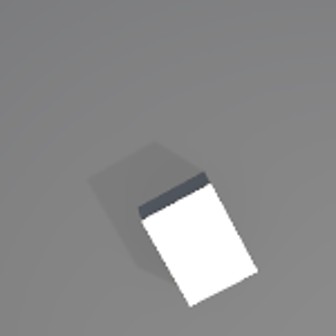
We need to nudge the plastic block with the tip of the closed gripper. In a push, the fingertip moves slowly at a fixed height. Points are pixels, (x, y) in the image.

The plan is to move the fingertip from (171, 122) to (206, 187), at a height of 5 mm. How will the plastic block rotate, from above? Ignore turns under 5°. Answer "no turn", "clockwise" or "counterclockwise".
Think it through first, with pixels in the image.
In the image, it goes mostly down.
The center of mass is at (197, 239).
The push's line passes right of the center of mass.
Pushing down, right of the center of mass, turns it clockwise.
Answer: clockwise
